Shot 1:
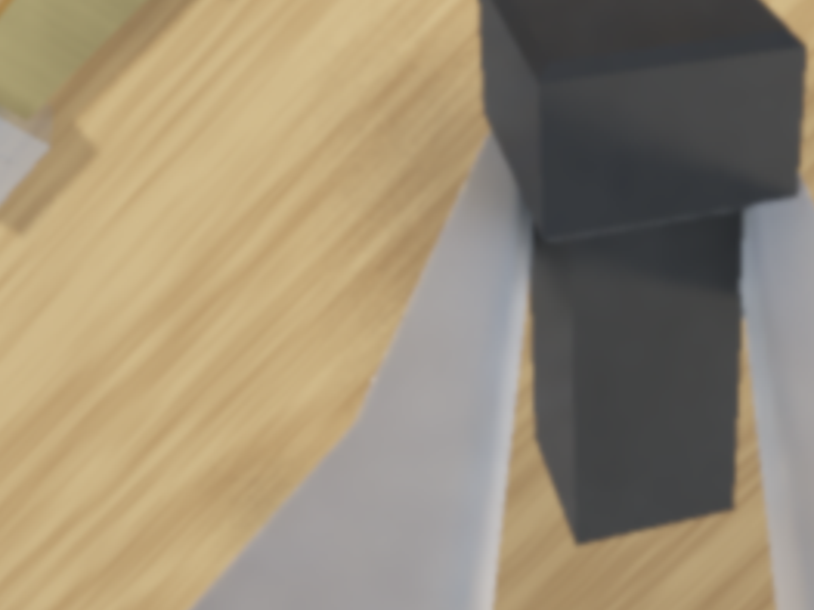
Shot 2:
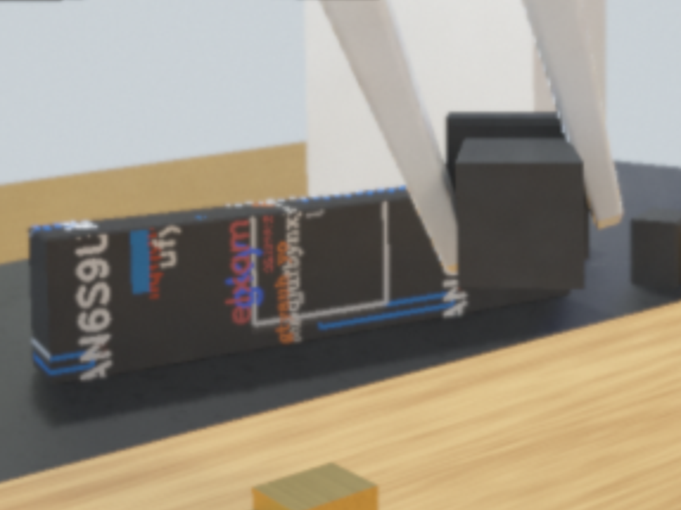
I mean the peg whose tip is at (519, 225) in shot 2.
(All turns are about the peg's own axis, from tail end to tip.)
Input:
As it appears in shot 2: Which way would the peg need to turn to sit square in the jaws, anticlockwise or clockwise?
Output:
Anticlockwise
